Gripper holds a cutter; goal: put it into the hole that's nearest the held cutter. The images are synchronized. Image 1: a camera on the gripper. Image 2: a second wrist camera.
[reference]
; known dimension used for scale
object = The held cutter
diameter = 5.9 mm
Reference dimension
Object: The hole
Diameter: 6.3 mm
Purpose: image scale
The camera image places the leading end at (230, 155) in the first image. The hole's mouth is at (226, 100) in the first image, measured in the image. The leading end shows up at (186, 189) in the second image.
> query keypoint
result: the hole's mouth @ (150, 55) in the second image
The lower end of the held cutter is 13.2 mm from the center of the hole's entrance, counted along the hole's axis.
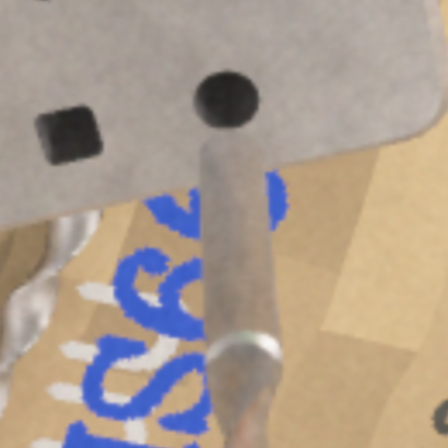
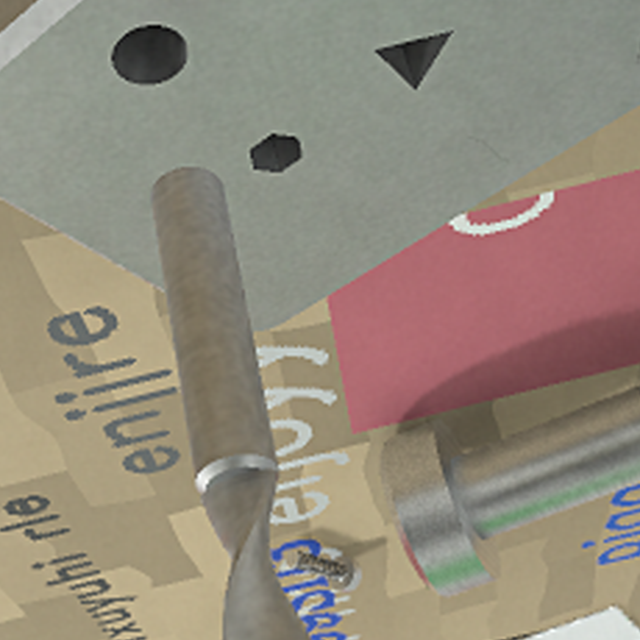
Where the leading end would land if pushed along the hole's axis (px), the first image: (224, 87)
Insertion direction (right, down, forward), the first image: [-0.10, -0.48, 0.87]
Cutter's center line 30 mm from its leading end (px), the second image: (243, 510)
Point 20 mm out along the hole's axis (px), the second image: (191, 250)
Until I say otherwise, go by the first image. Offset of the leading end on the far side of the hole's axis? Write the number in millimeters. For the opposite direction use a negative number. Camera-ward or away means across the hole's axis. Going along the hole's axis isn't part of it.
-1.4
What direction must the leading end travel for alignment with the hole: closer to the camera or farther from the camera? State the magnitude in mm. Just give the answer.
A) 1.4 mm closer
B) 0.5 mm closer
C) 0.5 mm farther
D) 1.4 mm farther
D
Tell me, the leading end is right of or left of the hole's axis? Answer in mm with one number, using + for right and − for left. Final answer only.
0.0
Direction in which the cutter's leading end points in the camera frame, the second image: [-0.17, -0.86, 0.48]
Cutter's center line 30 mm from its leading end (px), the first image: (245, 384)
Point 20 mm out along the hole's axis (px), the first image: (235, 208)
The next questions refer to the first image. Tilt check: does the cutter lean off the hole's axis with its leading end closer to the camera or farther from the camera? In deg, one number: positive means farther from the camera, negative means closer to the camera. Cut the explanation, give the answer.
-5
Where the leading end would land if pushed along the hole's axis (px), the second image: (160, 65)
